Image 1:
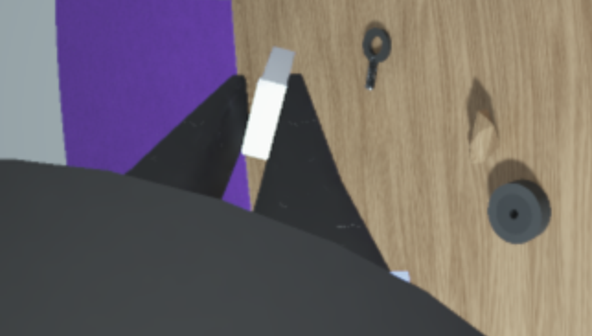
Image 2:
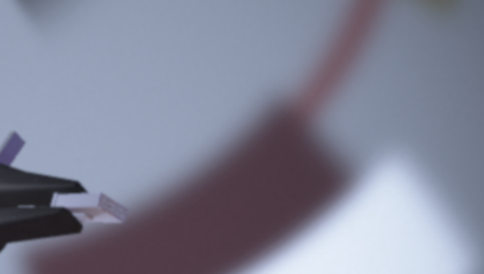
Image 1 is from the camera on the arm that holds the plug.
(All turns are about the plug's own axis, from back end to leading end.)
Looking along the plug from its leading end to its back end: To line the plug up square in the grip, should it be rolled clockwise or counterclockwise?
Clockwise
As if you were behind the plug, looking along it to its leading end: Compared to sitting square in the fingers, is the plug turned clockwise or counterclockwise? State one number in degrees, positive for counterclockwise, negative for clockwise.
-17
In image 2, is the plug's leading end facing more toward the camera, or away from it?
Toward
